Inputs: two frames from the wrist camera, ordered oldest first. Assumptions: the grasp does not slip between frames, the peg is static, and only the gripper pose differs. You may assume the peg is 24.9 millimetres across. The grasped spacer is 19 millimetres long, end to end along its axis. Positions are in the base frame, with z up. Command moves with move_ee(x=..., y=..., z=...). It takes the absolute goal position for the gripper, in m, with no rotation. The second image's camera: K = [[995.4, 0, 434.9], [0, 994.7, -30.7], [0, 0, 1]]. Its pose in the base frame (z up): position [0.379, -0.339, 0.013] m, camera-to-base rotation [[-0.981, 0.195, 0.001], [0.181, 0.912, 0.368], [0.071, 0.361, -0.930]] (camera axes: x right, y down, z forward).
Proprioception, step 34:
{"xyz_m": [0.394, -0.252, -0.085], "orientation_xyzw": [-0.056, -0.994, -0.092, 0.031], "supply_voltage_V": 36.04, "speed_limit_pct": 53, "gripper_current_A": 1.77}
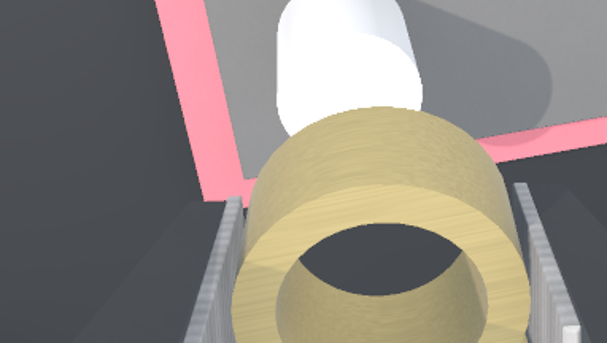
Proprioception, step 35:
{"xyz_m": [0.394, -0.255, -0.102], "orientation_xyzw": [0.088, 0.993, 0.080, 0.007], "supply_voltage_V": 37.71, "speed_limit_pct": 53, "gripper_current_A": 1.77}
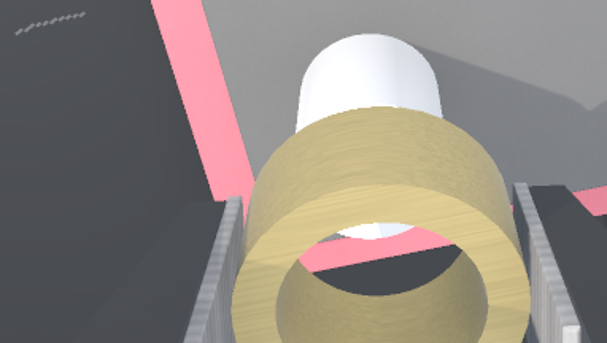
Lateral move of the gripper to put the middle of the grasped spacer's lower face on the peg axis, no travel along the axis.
move_ee(x=0.395, y=-0.253, z=-0.102)

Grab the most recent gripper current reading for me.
1.77 A

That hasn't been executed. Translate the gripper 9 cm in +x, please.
move_ee(x=0.484, y=-0.255, z=-0.102)
